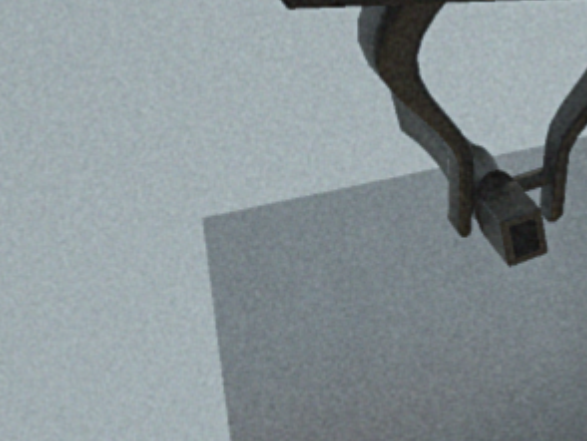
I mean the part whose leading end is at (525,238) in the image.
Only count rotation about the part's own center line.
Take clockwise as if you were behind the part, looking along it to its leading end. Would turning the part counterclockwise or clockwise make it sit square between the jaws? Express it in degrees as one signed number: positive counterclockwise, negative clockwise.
12
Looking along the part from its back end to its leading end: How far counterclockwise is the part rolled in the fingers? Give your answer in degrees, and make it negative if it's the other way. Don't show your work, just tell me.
-12
